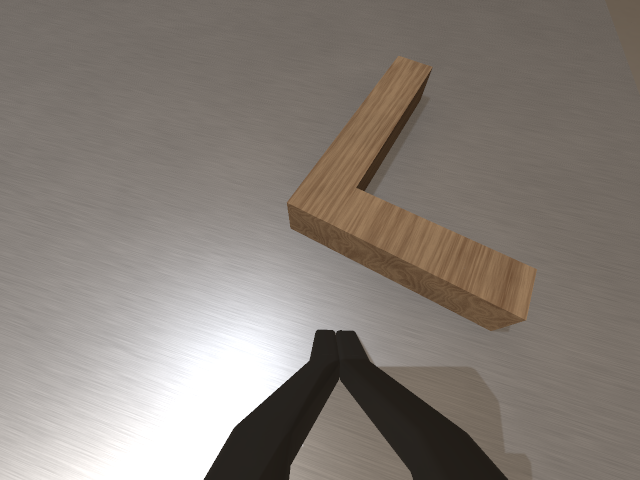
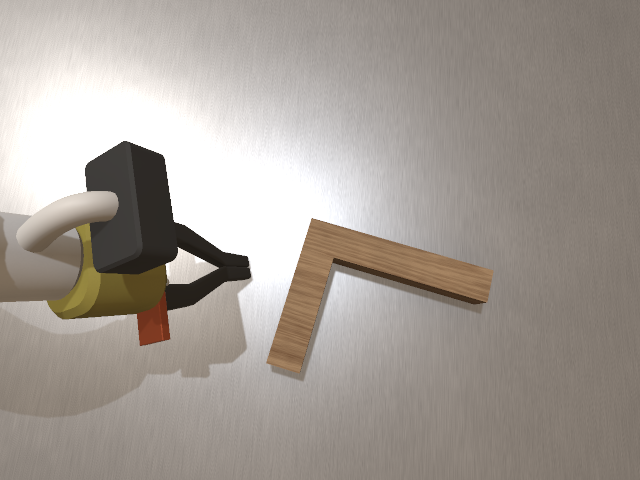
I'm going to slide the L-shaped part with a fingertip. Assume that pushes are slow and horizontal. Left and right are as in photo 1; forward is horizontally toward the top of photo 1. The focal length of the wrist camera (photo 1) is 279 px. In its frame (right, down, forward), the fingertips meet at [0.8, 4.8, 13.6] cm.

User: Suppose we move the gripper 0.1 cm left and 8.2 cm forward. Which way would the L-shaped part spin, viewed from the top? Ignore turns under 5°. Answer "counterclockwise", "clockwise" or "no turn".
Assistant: clockwise

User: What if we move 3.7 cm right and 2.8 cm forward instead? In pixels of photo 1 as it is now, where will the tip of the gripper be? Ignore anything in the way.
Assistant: [404, 284]

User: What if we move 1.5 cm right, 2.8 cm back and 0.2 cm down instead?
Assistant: [371, 407]

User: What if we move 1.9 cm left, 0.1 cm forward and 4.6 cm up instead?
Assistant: [289, 315]

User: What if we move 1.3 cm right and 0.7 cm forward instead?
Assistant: [361, 324]
